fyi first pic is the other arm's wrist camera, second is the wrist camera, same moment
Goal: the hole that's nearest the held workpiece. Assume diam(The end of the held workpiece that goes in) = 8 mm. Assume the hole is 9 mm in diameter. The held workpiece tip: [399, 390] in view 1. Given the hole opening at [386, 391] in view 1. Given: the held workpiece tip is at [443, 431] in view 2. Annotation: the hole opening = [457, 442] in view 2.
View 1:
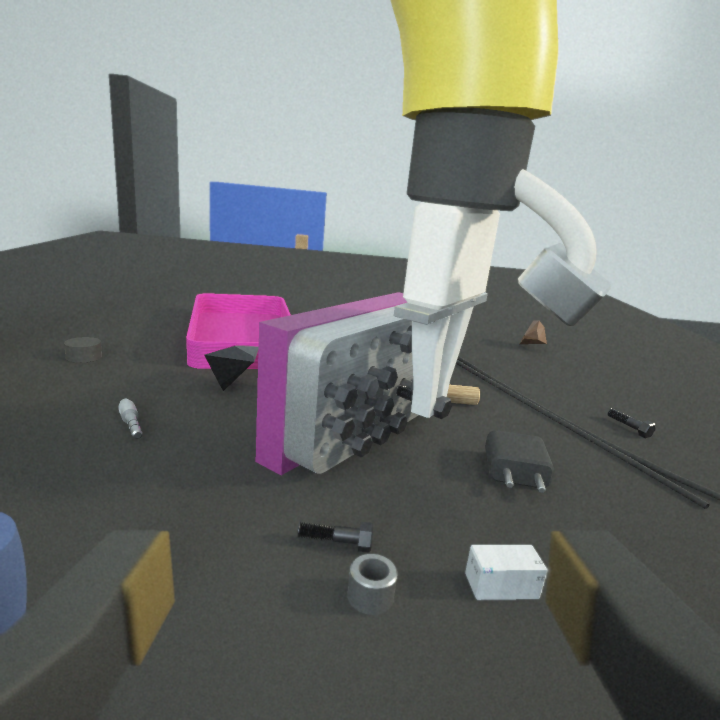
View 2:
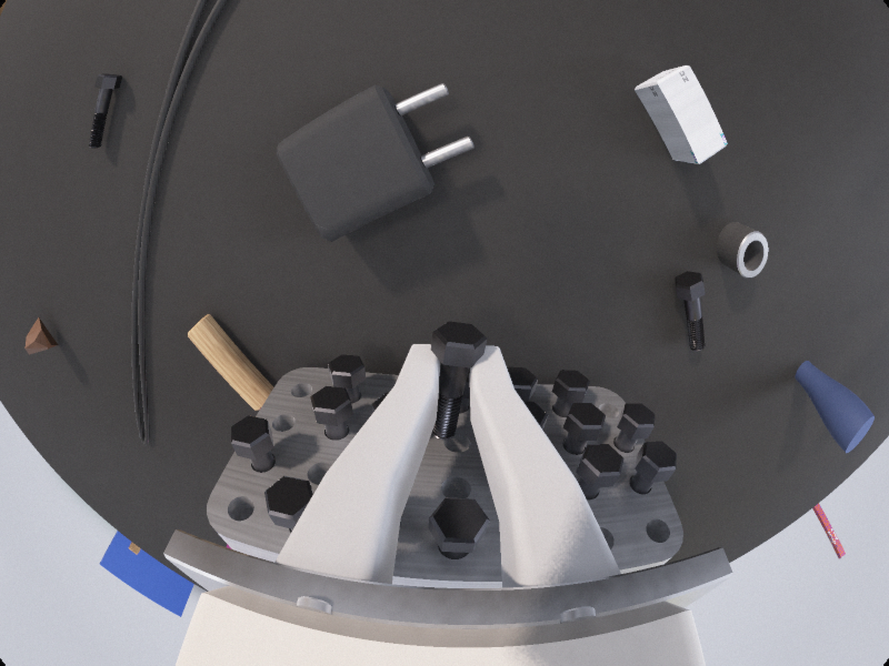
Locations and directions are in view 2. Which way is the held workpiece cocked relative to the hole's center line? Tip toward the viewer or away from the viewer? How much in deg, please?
1° toward
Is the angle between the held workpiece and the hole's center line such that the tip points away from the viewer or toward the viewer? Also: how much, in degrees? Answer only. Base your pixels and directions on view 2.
1° toward
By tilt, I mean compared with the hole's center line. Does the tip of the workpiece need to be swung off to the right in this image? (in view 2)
Yes.
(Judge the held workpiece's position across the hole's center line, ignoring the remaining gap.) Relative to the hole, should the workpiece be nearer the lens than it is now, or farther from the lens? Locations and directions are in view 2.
Farther
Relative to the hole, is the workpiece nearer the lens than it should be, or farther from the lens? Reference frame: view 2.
Nearer
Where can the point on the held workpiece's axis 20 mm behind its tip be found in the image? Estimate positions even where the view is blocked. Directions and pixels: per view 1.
[424, 400]
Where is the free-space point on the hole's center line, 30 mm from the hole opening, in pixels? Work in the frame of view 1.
[425, 405]
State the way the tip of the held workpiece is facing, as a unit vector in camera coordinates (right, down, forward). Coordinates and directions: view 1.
[-0.76, -0.30, 0.57]
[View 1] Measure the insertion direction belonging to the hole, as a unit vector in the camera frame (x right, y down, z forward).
[-0.80, -0.28, 0.53]
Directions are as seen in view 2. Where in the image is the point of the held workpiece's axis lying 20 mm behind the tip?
[451, 384]
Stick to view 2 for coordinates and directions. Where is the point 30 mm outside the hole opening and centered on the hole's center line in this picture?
[465, 372]
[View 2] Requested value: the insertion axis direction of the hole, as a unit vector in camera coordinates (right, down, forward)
[-0.06, 0.86, 0.50]
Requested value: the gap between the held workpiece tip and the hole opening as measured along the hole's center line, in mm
6.9
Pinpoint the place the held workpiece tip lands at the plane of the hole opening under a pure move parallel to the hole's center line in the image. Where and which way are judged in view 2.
[442, 445]
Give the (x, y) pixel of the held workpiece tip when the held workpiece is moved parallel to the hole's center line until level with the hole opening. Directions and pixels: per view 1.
[390, 387]
